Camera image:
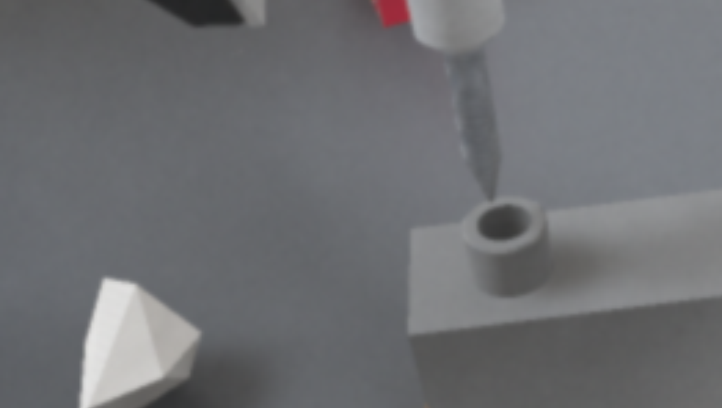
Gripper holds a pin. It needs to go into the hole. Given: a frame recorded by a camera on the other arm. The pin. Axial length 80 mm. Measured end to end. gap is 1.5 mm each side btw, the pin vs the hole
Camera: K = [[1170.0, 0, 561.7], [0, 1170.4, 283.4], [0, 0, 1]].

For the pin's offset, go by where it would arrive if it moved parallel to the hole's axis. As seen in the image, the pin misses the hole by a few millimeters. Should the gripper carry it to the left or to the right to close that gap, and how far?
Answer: To the right, 1.3 mm
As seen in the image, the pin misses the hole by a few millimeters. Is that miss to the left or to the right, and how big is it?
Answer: To the left, 1.3 mm
